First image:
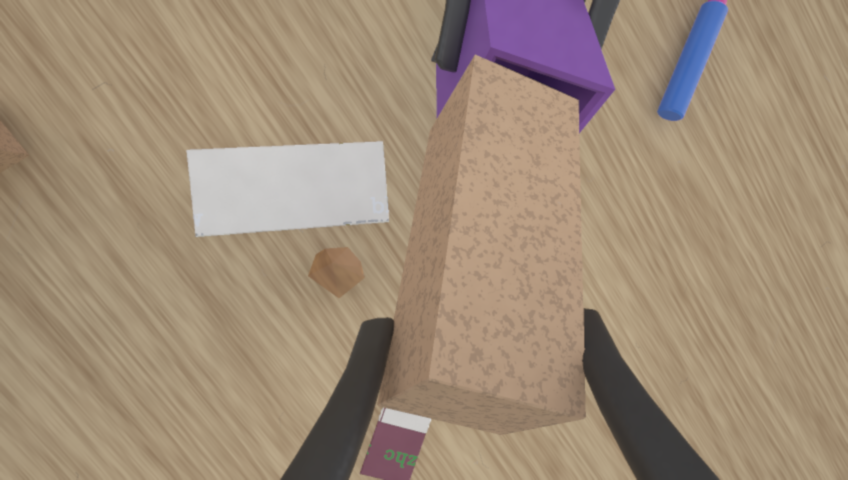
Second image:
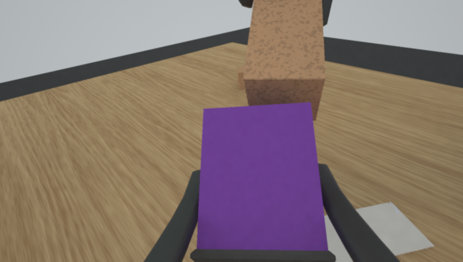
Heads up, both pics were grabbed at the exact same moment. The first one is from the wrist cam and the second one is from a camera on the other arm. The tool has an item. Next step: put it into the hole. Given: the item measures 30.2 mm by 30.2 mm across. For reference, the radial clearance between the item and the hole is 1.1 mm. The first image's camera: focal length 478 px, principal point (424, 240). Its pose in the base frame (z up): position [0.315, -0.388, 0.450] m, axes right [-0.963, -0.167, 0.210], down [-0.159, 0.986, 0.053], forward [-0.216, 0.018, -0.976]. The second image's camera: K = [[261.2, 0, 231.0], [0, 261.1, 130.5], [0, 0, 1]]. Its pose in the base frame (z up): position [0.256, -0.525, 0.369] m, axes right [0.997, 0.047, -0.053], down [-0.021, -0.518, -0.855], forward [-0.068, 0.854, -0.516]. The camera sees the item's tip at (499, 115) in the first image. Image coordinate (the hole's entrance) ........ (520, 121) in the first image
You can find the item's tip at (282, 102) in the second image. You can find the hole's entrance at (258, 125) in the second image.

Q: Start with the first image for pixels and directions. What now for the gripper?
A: Swing the item's rear end 9° right and 2° to the near side, pivoting on its tip. Shift the item 6 mm right and 11 mm to the far side. Then guide it straight in.

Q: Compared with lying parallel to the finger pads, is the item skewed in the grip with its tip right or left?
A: right

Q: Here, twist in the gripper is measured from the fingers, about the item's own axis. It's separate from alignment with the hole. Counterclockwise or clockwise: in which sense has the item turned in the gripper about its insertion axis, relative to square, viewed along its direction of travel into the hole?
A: Clockwise

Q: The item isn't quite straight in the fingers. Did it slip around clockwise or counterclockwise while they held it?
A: It slipped around clockwise, 28 degrees.

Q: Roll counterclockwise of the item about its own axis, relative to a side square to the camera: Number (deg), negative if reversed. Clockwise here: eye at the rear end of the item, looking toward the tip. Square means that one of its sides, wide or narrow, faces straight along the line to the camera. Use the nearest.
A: -25
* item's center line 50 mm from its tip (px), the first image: (484, 273)
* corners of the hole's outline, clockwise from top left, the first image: (496, 61), (597, 95), (539, 169), (451, 145)
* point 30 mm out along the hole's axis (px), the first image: (532, 196)
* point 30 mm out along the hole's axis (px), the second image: (256, 68)
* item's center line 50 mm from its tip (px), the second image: (286, 21)
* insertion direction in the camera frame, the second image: [0.00, 0.93, -0.37]
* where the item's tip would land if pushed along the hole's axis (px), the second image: (284, 119)
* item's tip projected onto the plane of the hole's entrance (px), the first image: (496, 97)
